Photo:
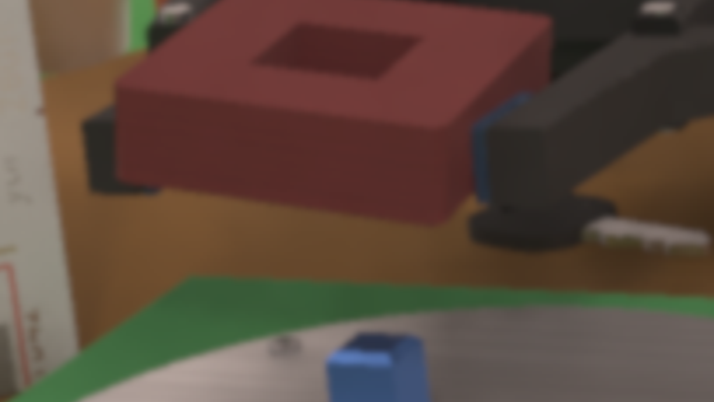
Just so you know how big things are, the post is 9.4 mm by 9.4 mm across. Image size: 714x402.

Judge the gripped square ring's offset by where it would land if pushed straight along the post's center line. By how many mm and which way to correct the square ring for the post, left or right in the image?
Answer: 1.8 mm right

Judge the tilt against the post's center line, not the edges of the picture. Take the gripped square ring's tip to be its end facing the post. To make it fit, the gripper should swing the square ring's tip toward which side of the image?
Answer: Right

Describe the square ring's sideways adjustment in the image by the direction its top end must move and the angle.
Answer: Left, 6°

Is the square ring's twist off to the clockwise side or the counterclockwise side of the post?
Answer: counterclockwise

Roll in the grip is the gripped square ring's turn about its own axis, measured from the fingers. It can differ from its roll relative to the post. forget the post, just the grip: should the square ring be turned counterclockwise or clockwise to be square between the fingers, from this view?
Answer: clockwise

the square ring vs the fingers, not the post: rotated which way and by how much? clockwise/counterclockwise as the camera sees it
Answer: counterclockwise, 4°

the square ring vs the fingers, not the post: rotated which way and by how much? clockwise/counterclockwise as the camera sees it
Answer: counterclockwise, 4°

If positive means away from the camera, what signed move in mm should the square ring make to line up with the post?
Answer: -26.1 mm

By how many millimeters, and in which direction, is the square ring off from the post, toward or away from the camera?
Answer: 26.1 mm away from the camera

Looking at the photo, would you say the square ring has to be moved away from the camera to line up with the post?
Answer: No

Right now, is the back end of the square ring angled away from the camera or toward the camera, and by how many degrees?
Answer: Toward the camera, 6 degrees
